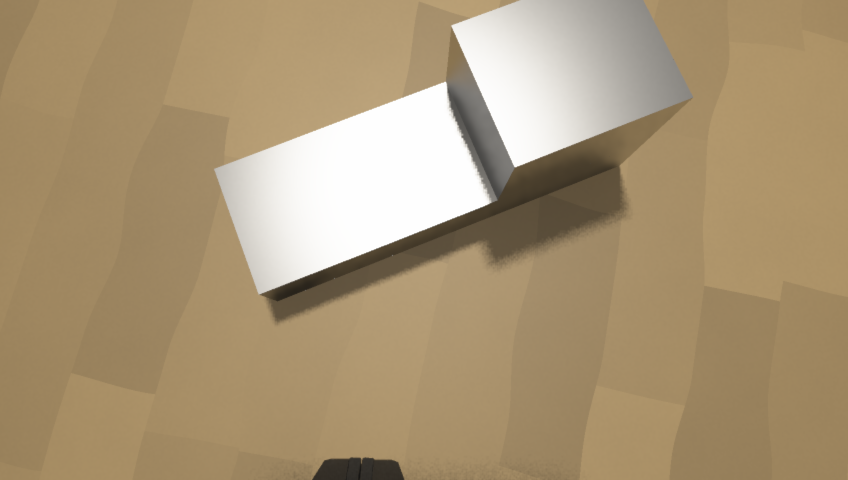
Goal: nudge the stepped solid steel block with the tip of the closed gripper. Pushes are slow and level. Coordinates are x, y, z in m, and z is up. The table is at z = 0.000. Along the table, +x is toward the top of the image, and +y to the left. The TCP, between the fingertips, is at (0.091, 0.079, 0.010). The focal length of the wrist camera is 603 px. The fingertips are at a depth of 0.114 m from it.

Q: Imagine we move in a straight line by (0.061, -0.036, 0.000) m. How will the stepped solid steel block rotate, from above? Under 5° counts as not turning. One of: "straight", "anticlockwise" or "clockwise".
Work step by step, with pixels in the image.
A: The push goes from (362, 471) to (541, 163).
In the image, it goes mostly up.
The center of mass is at (471, 142). Projected to the push's height, it's at (469, 148).
The push's line passes right of the center of mass.
Pushing up, right of the center of mass, turns it counterclockwise.
Answer: anticlockwise

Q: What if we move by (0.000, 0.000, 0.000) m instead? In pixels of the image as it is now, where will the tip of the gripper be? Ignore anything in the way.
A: (362, 471)

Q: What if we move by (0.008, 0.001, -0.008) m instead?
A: (359, 423)
